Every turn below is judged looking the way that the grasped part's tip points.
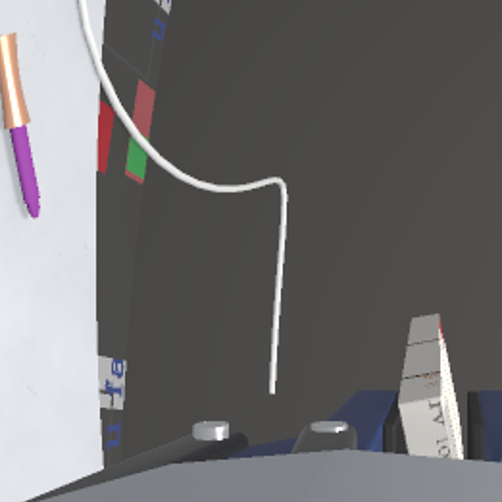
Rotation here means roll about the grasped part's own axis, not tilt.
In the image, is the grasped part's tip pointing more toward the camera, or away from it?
Away
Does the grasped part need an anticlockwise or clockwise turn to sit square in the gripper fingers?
Clockwise
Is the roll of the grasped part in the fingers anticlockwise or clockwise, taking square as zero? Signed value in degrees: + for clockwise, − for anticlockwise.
-11
